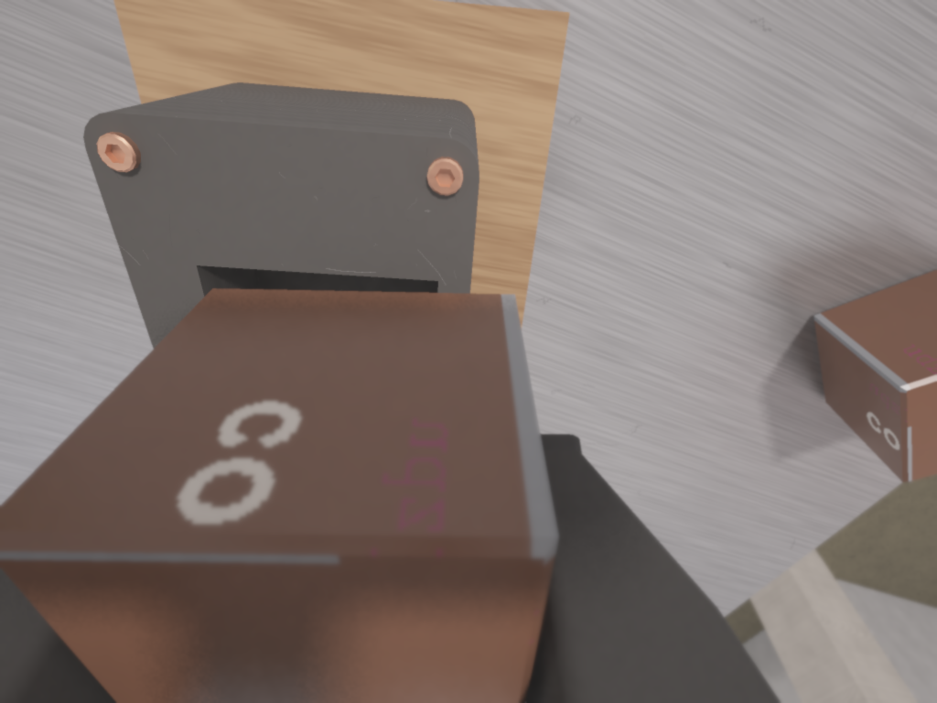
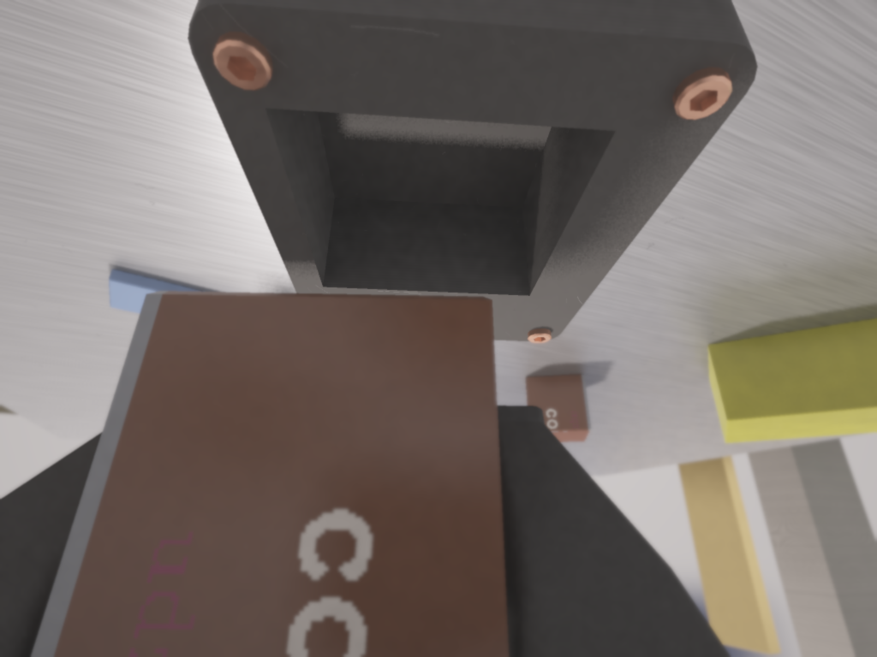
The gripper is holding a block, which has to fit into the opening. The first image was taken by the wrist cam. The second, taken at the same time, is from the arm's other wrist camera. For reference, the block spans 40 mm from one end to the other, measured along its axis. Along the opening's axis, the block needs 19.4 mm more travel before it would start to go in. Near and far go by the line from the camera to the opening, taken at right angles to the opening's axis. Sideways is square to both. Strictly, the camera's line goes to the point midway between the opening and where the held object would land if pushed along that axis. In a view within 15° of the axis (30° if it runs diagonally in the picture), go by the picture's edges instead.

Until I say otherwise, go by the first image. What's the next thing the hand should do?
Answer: Turn the block 3 degrees clockwise, as seen from its rear end. Shift the block 10.0 mm left and 11.8 mm away from the camera. Then push it straight in.

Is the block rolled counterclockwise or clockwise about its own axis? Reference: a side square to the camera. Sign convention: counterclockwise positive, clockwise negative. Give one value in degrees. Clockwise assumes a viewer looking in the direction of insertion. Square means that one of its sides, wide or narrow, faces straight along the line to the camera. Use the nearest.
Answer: +15

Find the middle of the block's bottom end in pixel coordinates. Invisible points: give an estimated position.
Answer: [377, 403]

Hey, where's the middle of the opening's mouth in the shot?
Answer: [328, 370]

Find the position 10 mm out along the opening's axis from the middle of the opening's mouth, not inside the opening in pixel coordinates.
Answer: [316, 401]

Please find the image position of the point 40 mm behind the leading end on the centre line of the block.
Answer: [312, 678]

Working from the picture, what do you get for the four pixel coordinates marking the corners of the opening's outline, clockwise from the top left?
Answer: [196, 265], [438, 281], [431, 451], [241, 442]

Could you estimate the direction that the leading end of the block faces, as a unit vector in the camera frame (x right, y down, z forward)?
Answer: [0.00, -0.55, 0.83]

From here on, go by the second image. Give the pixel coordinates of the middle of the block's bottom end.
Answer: [348, 353]

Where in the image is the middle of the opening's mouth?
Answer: [433, 227]

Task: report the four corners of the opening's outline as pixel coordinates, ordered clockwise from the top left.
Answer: [265, 108], [615, 130], [529, 295], [322, 287]

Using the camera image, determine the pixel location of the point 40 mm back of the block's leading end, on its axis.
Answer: [318, 651]

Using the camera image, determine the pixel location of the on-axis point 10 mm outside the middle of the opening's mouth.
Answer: [433, 280]

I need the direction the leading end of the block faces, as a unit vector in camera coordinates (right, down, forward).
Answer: [0.01, -0.91, 0.42]

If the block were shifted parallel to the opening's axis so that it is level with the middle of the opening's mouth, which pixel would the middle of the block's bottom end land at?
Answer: [358, 252]

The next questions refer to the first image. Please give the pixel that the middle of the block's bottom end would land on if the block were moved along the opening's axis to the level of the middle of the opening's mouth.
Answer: [392, 339]

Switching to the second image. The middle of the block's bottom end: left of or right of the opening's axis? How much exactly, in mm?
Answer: Left, 12.6 mm
